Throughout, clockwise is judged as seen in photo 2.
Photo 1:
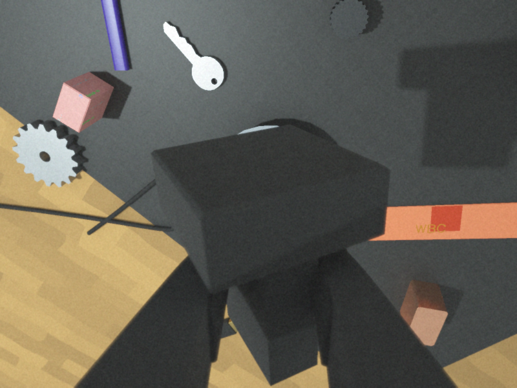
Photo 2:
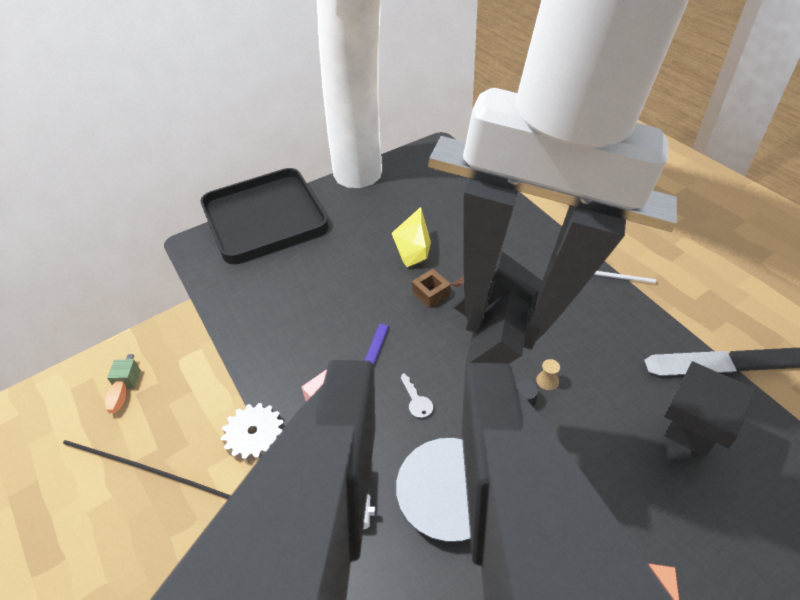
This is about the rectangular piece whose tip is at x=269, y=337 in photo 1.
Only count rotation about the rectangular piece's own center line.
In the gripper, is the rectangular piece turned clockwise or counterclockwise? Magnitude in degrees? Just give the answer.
clockwise, 27.8 degrees

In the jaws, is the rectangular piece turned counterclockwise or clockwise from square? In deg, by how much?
clockwise, 27.8 degrees
